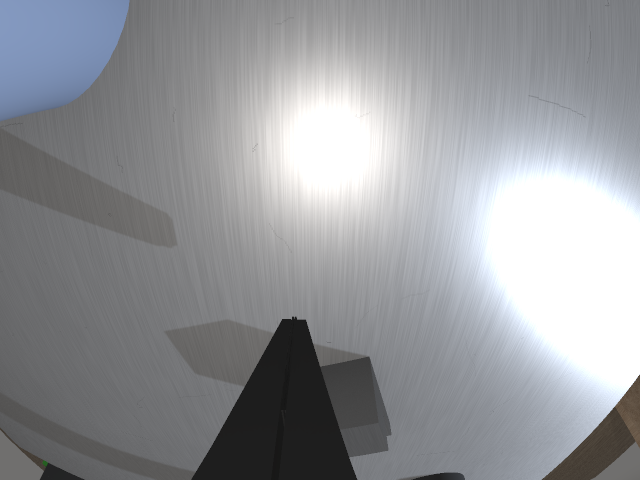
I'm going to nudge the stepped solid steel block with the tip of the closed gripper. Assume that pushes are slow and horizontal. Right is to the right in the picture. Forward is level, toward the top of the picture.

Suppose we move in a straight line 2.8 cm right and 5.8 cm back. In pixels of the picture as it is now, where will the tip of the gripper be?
(359, 416)

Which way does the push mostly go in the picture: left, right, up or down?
down

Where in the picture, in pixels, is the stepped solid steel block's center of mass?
(348, 413)

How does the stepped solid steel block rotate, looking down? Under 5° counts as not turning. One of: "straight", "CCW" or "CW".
CW

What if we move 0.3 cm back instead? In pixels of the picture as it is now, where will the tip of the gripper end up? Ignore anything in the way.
(295, 338)

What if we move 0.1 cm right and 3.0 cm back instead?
(301, 382)

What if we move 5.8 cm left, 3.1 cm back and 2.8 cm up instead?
(151, 422)

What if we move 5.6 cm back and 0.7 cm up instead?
(300, 427)
